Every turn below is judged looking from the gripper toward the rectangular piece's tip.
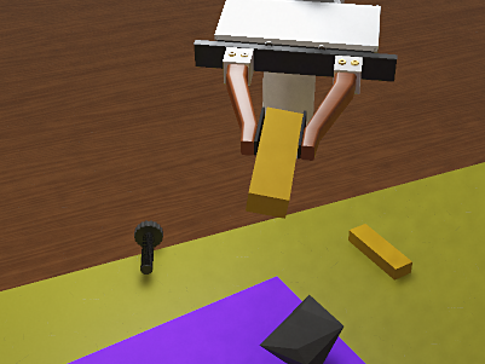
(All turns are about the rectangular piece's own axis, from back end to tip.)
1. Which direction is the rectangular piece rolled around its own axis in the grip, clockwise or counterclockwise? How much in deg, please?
8.0° counterclockwise
